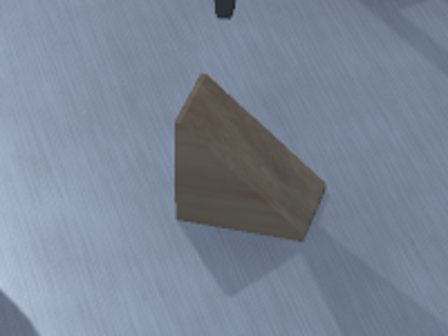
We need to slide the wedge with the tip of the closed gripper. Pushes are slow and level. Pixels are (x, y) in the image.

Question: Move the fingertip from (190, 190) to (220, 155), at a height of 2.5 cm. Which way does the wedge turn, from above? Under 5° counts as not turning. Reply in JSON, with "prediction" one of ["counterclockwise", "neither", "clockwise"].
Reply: {"prediction": "neither"}
